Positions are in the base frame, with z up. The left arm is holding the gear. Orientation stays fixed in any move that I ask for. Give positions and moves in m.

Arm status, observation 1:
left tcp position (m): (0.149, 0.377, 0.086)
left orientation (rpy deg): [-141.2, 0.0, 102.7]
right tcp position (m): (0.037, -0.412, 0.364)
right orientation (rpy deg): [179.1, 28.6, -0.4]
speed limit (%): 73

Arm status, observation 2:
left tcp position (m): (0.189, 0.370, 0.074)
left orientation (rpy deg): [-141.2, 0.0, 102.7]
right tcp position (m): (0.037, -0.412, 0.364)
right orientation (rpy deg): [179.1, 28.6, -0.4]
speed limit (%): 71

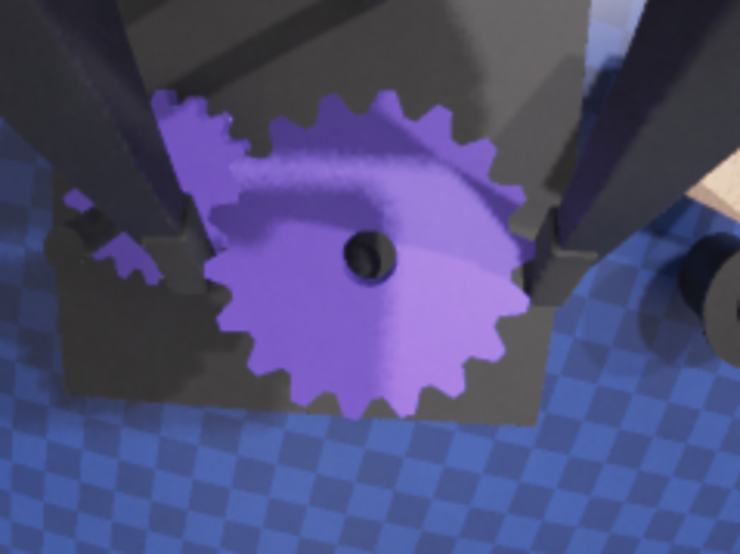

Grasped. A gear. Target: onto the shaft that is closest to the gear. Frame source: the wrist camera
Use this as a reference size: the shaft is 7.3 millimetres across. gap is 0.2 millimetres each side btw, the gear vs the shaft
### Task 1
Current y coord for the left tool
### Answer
0.370
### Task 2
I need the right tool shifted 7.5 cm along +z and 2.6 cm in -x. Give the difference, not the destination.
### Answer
(-0.026, 0.000, 0.075)
